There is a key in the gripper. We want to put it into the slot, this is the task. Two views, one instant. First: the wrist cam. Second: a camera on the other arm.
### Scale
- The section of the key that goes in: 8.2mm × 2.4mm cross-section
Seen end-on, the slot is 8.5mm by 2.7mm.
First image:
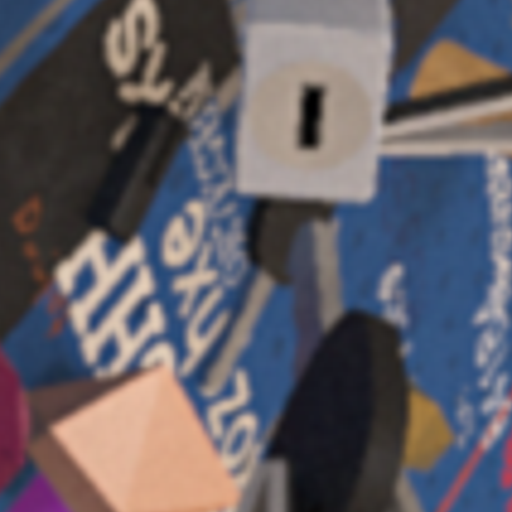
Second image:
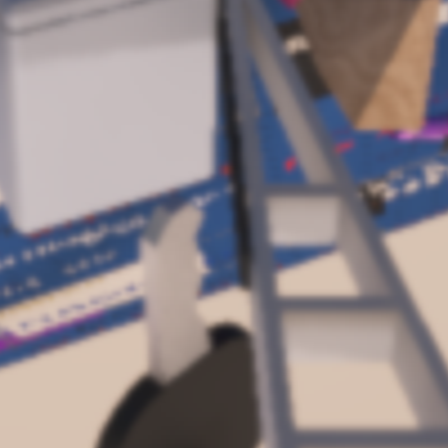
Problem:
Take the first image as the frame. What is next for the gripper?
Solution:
Tilt the key's back end 2° to the left, pivoting on its tip. Turn it 19° anticlockwise, as seen from its back end. Shift the key 9.6 mm toward the viewer. Then push it straight in.
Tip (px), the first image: [307, 236]
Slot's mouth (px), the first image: [310, 116]
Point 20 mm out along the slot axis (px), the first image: [311, 206]
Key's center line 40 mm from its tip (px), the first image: [326, 476]
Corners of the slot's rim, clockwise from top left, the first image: [301, 82], [326, 84], [319, 149], [295, 148]
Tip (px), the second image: [173, 204]
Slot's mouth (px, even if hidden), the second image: [91, 155]
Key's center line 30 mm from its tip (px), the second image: [182, 389]
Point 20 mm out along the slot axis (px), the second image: [94, 286]
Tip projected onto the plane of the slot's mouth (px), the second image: [174, 134]
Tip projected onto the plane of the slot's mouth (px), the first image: [307, 189]

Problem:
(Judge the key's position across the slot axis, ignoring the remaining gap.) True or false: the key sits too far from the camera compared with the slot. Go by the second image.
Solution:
True

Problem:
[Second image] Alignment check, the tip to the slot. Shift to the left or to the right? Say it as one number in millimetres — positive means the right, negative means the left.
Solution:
-9.0

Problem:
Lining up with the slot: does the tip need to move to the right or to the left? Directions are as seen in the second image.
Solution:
Left
